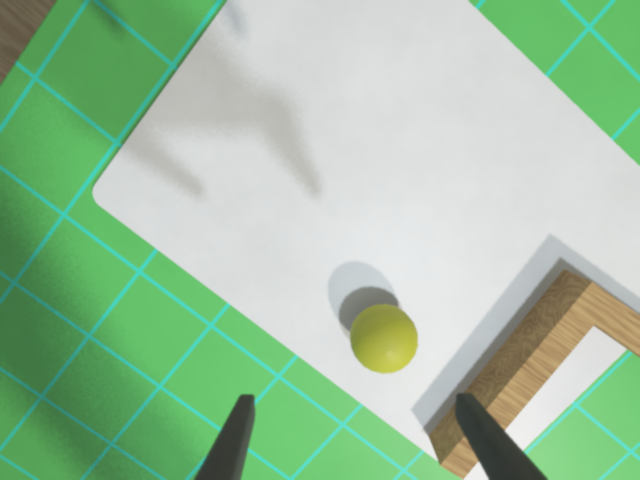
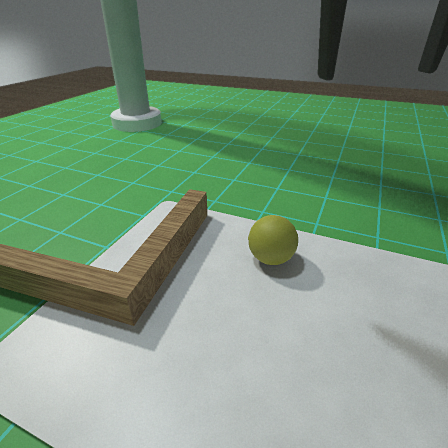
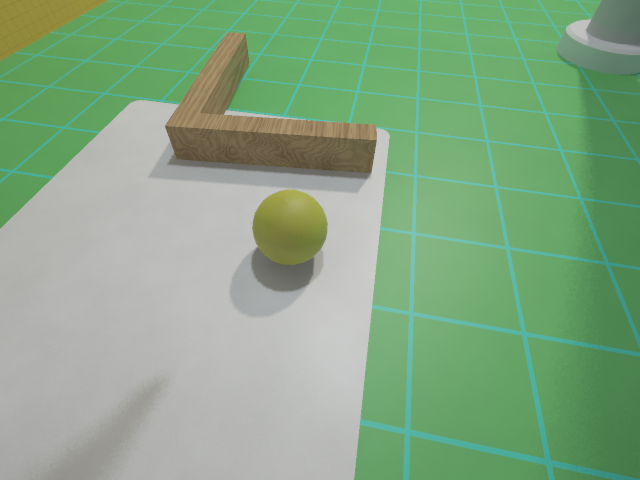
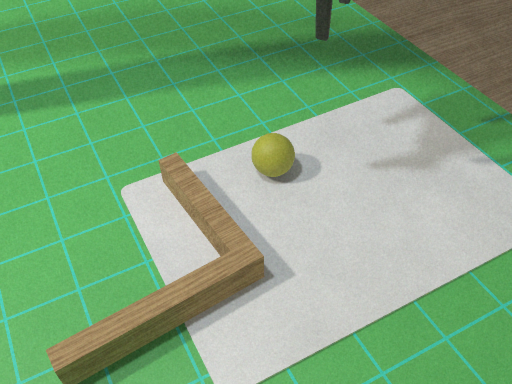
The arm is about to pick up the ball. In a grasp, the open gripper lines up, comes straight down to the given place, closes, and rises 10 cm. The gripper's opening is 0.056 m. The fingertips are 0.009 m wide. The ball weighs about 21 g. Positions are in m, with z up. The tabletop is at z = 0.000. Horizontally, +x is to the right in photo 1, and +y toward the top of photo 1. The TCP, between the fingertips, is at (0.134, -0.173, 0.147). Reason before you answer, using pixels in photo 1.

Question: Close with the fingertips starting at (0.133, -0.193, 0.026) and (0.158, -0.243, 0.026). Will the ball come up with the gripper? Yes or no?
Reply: Open fingertips: (332, 313) and (374, 392)
Their height above the table: 0.026 m
Way in: clear.
The fingers overlap it by 0.008 m from their tips.
They only catch its edge, so the first finger pushes it aside.
Answer: No
